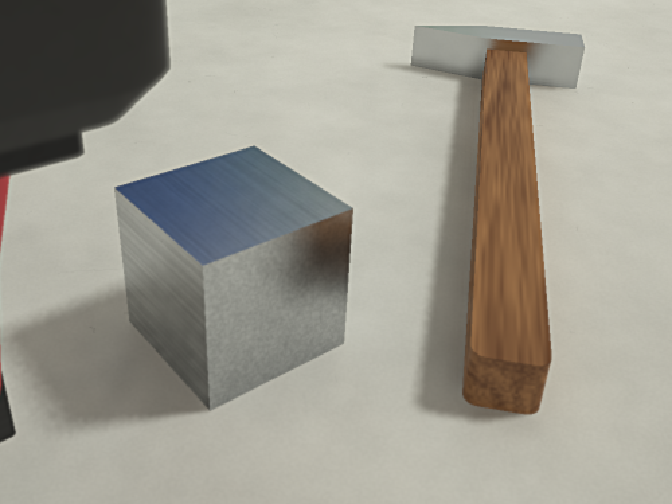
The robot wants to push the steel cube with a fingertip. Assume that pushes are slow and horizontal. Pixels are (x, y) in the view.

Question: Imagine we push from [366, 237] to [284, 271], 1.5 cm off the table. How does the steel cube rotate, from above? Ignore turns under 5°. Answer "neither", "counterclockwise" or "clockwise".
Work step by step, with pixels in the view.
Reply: In the view, it goes mostly left.
The center of mass is at [233, 268]. Projected to the push's height, it's at [234, 289].
The push's line passes through the center of mass.
Pushing left, through the center of mass, slides it with almost no turn.
Answer: neither
